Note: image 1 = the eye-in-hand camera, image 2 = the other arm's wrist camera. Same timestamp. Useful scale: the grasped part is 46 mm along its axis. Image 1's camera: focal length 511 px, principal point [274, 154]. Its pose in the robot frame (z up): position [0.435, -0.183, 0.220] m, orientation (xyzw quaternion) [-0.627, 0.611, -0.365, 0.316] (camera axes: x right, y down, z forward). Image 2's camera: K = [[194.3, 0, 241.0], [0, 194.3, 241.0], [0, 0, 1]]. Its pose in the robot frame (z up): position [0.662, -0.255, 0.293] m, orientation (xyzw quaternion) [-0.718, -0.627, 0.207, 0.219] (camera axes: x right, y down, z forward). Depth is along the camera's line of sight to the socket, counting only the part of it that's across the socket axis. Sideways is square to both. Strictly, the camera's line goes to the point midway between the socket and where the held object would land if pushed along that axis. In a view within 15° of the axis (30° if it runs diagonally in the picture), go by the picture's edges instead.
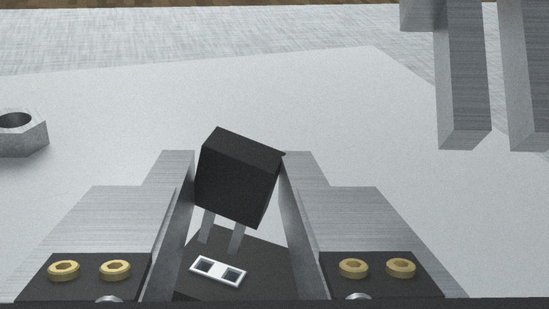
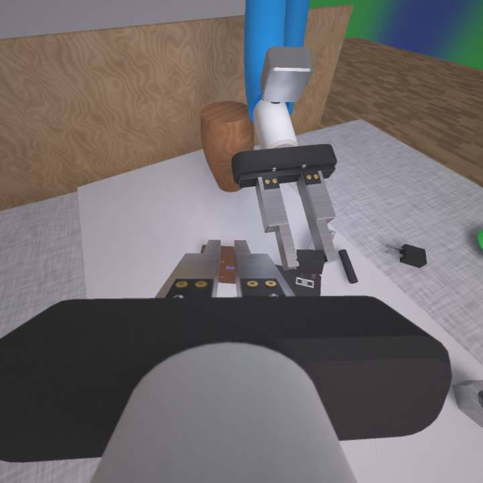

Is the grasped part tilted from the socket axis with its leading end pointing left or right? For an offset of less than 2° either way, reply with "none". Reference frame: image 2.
Right
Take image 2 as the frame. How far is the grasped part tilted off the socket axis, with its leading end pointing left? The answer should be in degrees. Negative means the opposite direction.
-10
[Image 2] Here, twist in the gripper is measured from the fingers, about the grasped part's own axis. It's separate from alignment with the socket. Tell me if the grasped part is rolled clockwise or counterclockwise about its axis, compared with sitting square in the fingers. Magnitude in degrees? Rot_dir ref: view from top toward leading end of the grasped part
20° clockwise
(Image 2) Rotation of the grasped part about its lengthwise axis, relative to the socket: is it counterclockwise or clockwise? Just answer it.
Counterclockwise
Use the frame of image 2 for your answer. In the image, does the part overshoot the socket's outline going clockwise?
No.
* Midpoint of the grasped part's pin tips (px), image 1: [218, 245]
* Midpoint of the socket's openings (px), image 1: [217, 270]
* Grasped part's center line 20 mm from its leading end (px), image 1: [228, 207]
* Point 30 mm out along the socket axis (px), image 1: [218, 209]
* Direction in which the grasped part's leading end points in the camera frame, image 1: [-0.25, 0.78, 0.58]
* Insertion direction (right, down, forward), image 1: [-0.07, 0.84, 0.53]
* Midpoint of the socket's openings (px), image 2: [304, 282]
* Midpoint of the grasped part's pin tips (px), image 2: [307, 277]
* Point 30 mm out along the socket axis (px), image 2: [311, 270]
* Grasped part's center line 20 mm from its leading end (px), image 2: [308, 268]
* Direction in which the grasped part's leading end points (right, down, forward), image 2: [0.21, 0.60, 0.77]
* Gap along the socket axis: 13 mm
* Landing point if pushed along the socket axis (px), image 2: [304, 282]
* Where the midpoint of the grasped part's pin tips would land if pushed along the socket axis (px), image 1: [217, 270]
